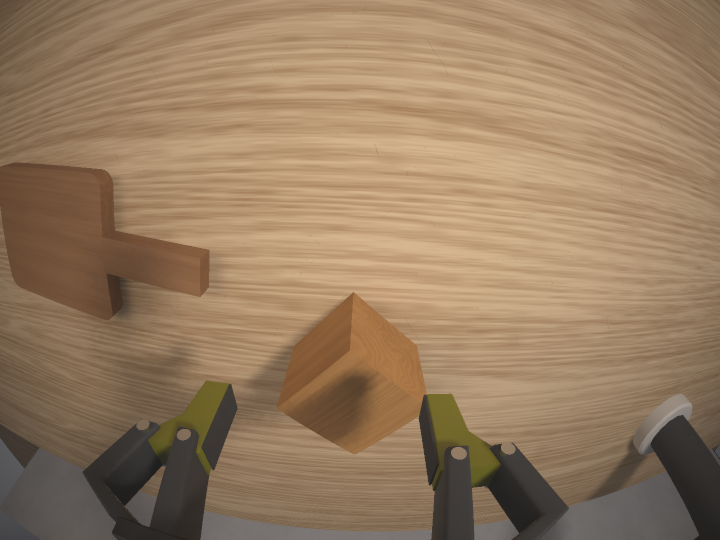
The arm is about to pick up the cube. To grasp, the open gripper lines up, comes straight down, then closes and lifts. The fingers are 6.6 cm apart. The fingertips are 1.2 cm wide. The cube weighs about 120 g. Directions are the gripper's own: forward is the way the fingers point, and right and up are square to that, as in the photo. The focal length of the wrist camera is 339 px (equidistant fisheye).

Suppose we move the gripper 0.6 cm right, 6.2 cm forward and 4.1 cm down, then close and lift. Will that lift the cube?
No.

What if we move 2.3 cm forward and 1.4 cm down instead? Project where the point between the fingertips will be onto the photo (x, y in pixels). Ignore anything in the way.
(331, 387)

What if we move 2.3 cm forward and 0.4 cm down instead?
(331, 370)

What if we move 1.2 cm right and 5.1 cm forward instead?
(361, 325)

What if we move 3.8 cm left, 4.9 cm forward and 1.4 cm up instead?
(253, 297)

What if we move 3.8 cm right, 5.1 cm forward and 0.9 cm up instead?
(419, 312)

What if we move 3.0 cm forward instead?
(332, 352)

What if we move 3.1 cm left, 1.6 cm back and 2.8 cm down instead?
(245, 475)
